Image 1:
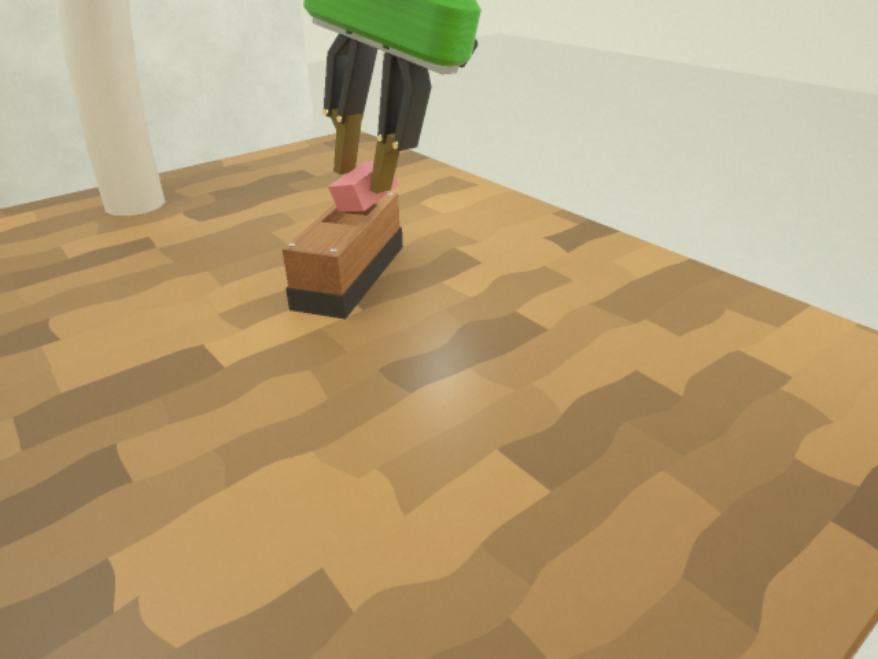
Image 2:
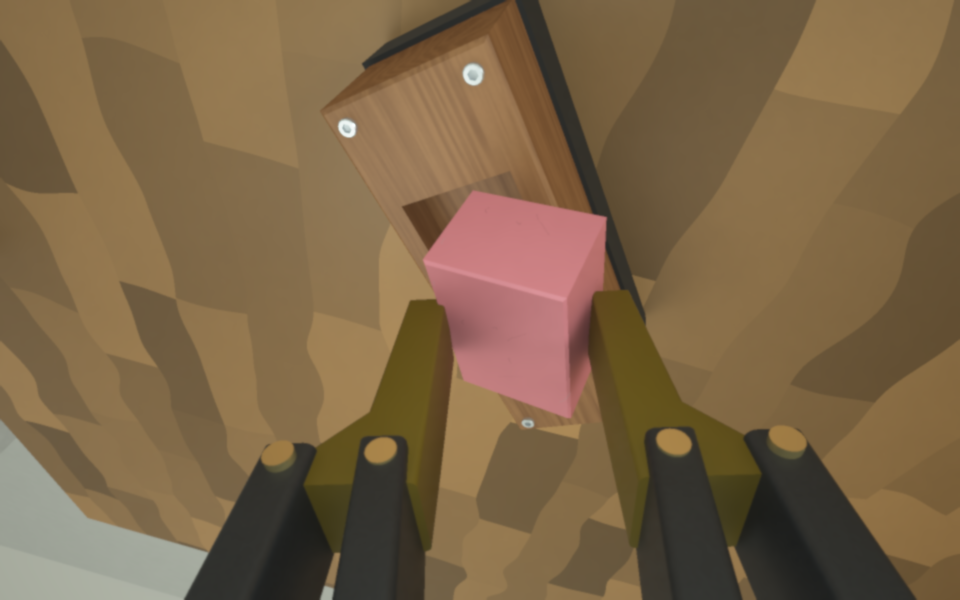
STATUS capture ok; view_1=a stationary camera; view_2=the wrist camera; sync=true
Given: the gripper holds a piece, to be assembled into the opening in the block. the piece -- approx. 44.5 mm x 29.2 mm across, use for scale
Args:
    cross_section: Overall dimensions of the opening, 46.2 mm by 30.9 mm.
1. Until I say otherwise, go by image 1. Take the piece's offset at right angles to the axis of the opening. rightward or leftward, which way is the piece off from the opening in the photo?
rightward
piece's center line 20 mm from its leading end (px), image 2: (508, 339)
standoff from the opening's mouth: 13 mm
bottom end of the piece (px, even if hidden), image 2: (543, 274)
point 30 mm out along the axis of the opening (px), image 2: (465, 340)
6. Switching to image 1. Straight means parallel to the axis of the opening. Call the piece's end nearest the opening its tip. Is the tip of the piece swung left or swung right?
It's swung right.
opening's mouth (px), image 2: (491, 262)
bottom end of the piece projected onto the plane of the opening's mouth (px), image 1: (370, 214)
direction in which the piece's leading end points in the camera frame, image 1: [0.33, 0.80, 0.50]
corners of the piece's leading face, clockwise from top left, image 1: (340, 212), (374, 187), (398, 185), (364, 211)
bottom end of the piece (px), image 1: (369, 198)
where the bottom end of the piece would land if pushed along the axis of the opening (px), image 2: (549, 242)
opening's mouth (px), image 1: (350, 212)
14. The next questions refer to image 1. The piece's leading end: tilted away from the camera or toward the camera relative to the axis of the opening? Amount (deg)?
toward, 4.1°
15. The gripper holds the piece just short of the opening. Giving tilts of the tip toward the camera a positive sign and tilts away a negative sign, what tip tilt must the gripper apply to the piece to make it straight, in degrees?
-4.1°
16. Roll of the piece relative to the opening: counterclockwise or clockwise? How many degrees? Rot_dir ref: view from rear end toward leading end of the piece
clockwise, 19.8°
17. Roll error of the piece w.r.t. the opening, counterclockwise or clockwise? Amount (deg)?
clockwise, 19.8°
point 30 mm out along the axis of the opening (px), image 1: (346, 177)
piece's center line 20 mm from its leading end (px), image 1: (359, 175)
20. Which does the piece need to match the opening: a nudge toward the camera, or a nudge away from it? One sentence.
It needs a nudge away from the camera.
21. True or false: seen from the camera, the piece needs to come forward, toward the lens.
False
